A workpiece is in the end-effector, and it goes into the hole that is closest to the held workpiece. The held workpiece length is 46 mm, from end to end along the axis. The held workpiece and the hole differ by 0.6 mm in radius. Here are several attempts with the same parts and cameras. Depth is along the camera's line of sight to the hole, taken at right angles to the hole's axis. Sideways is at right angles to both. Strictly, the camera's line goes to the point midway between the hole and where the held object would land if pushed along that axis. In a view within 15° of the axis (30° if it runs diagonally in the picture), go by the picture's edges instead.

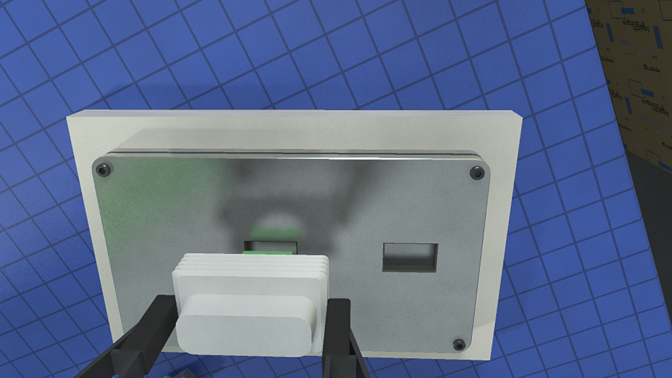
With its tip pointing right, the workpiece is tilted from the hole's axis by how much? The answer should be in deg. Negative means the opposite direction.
0

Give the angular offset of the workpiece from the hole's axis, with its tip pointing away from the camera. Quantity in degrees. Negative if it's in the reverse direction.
0

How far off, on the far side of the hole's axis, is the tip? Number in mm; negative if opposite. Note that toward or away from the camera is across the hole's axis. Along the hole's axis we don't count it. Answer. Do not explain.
0.0
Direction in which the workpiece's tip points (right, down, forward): [0.05, -0.35, 0.93]

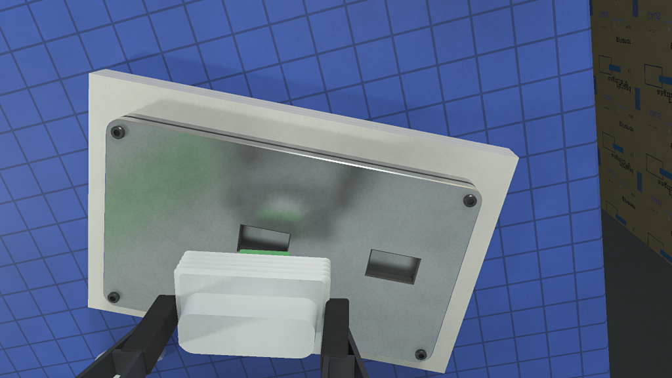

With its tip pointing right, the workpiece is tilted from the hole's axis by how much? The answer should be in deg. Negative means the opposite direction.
-3
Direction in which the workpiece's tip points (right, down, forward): [-0.01, -0.36, 0.93]

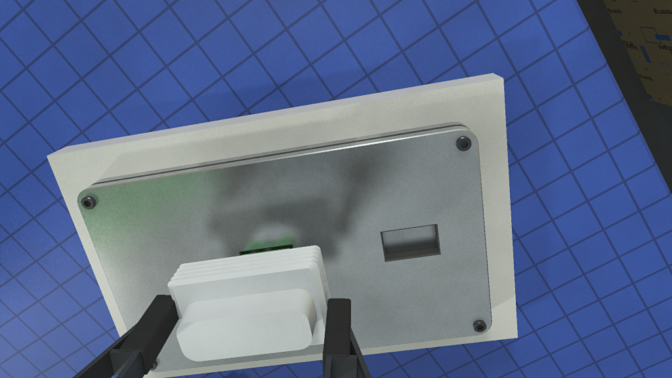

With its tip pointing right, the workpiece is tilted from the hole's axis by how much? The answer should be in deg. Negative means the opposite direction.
0

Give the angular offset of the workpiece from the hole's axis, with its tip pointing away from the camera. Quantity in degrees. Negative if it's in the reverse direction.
0

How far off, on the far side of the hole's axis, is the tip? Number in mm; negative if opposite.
-0.2
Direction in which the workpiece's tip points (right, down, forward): [0.05, -0.35, 0.93]

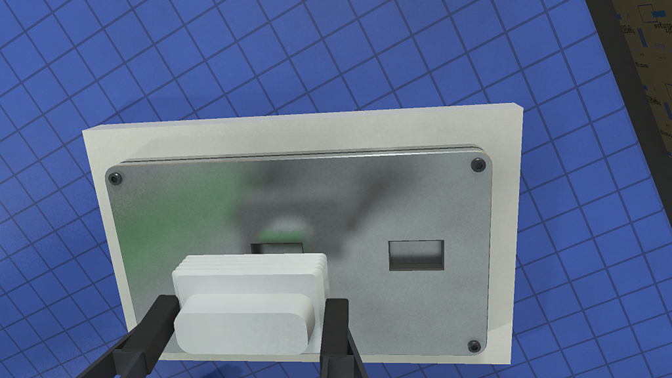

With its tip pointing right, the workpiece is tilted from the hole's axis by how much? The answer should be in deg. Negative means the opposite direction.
0

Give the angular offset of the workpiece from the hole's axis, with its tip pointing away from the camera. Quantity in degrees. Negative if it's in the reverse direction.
0

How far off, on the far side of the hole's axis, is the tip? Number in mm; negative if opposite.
0.3
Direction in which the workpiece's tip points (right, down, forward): [0.11, -0.30, 0.95]

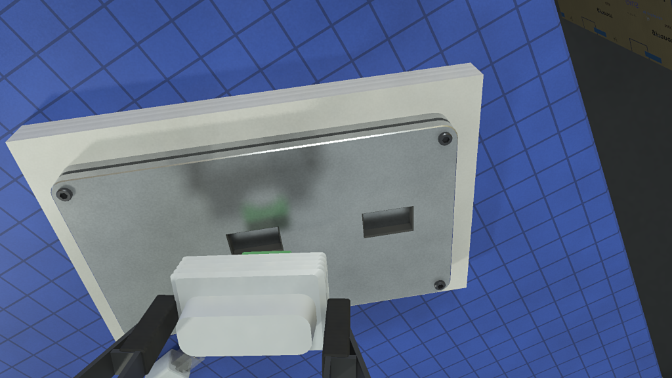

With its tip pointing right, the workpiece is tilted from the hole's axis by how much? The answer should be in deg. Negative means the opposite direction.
10

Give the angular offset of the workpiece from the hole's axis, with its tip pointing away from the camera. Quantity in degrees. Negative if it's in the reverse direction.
12

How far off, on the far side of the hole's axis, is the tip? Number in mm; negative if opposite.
0.4
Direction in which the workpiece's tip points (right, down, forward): [0.05, -0.35, 0.93]

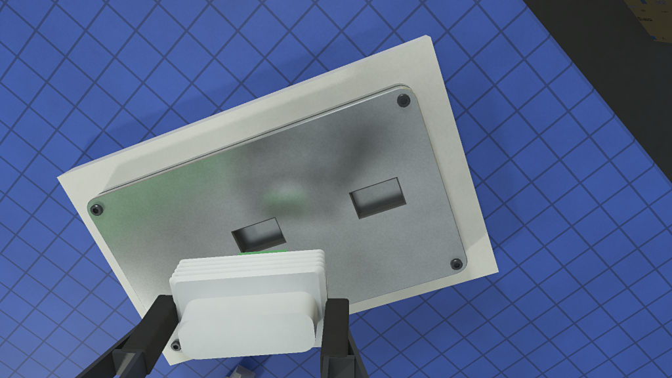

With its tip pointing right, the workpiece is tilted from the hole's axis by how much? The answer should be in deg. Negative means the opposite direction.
-3

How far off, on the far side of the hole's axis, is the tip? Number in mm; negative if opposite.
-4.6
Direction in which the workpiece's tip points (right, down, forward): [-0.01, -0.36, 0.93]

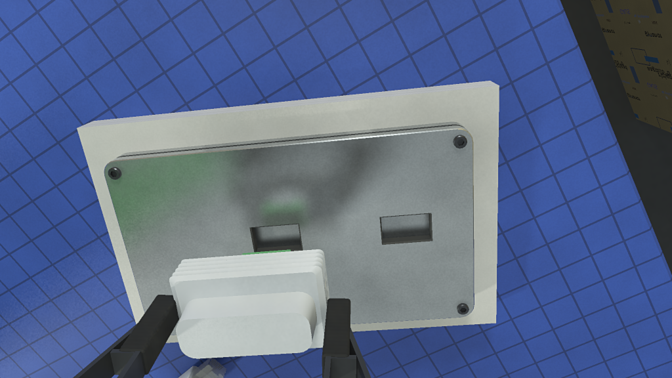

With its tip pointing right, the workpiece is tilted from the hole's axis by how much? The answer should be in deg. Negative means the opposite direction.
0

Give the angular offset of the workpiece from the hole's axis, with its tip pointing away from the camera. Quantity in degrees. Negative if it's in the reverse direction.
0

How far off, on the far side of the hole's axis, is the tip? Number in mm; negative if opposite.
0.4
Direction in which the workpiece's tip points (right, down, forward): [0.05, -0.35, 0.93]

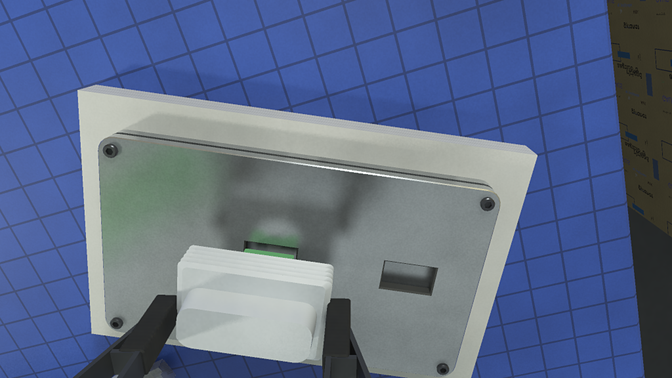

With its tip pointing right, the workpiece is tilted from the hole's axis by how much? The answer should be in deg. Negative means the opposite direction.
0

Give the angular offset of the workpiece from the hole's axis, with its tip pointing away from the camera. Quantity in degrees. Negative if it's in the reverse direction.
0

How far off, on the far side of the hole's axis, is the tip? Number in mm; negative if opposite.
0.3
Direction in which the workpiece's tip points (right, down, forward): [0.05, -0.35, 0.94]
